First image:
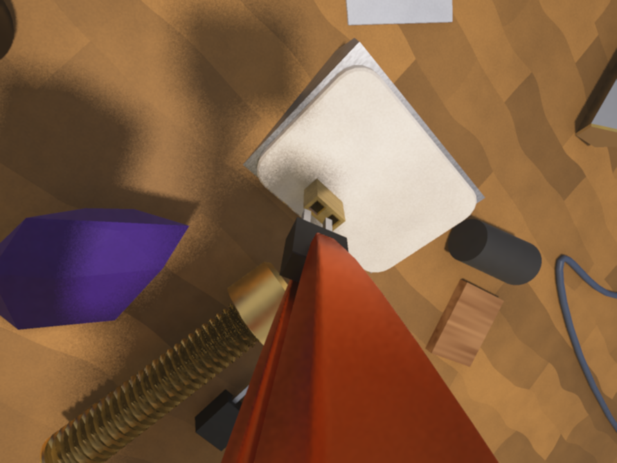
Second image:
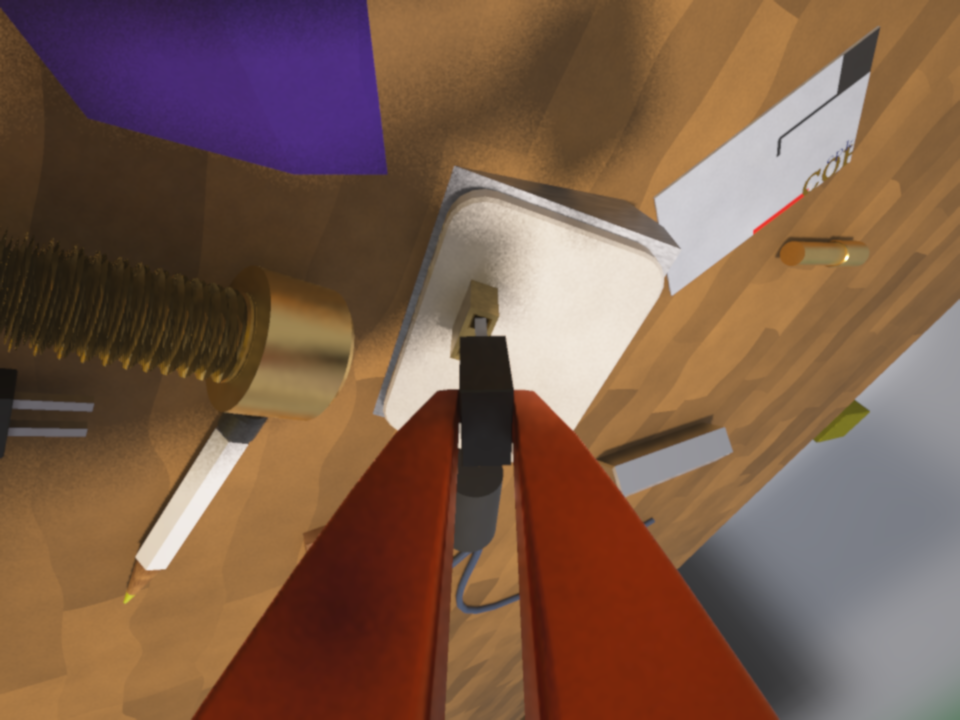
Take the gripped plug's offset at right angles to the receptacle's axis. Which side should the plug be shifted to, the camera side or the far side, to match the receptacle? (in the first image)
The far side, 3 mm.
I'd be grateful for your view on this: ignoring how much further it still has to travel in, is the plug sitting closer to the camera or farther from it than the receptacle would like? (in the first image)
closer
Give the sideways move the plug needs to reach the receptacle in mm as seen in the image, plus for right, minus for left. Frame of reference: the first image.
+3 mm
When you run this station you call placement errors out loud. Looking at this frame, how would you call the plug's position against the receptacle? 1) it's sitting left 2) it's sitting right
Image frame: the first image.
1
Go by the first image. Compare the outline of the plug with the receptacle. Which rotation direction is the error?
Counterclockwise
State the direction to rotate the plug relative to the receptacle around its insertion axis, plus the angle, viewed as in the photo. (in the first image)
clockwise, 20°
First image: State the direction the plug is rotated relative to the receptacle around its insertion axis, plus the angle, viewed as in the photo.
counterclockwise, 20°
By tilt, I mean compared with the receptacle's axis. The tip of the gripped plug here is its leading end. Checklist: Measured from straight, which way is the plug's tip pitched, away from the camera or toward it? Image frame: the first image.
The tip is pitched 3° away from the camera.
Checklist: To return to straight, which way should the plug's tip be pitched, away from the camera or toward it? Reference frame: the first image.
The tip should be pitched 3° toward the camera.
